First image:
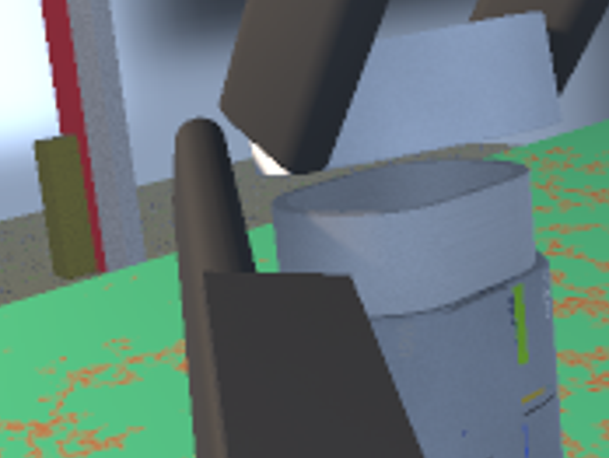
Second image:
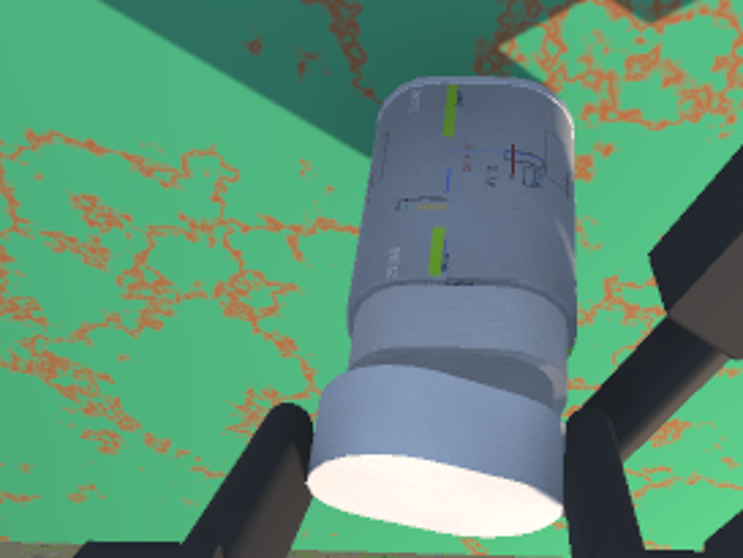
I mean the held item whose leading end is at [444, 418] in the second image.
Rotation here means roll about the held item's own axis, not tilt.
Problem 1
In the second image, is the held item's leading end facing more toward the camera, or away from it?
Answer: away

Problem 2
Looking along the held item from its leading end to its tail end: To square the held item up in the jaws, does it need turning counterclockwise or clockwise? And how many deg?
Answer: 27° clockwise
